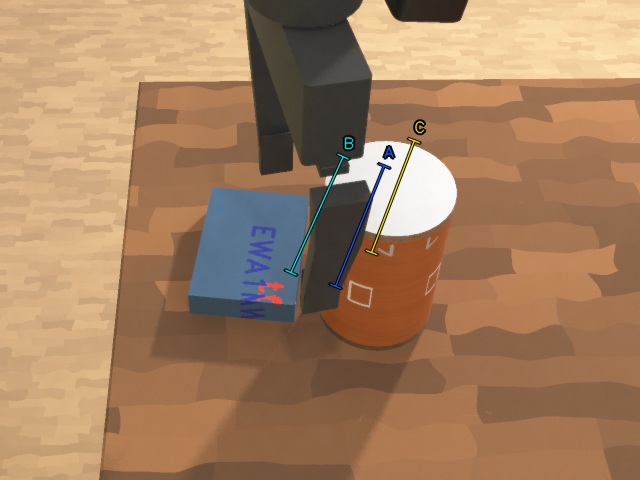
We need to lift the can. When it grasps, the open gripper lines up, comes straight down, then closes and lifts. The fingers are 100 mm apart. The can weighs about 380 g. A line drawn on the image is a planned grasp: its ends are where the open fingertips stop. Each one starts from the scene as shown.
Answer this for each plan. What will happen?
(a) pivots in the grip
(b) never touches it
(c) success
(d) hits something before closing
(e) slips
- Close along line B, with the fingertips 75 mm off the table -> e
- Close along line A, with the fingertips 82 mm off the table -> c
